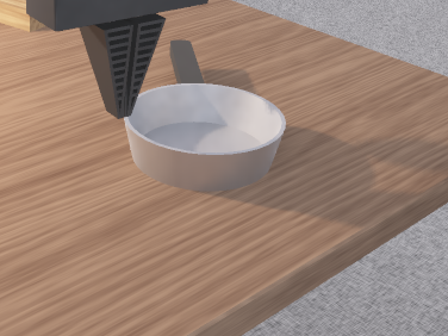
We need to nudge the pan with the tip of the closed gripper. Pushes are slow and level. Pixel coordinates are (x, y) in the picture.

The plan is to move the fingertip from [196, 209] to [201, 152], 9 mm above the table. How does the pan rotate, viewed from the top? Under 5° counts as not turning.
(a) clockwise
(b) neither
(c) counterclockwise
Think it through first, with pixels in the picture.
In the picture, it goes mostly up.
The center of mass is at [201, 136]. Projected to the push's height, it's at [200, 140].
The push's line passes through the center of mass.
Pushing up, through the center of mass, slides it with almost no turn.
Answer: b
